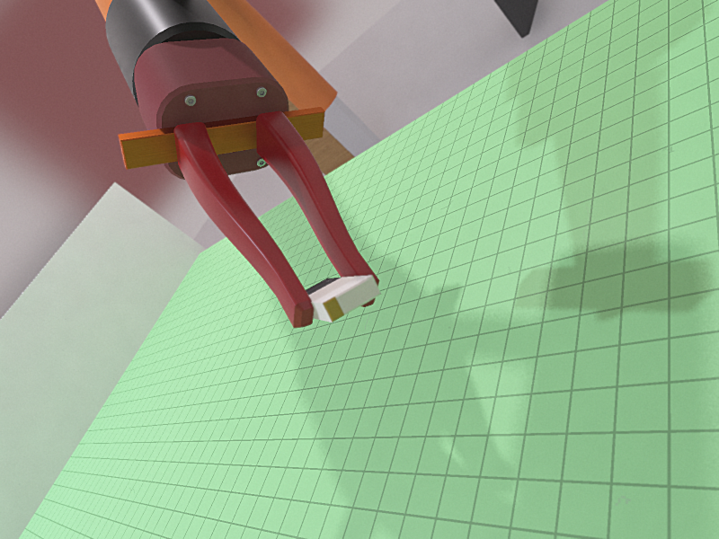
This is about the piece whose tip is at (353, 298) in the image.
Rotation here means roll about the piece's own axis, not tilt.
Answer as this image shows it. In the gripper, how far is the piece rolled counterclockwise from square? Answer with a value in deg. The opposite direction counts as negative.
12
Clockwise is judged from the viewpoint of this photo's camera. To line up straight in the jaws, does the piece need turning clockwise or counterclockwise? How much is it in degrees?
clockwise, 12 deg
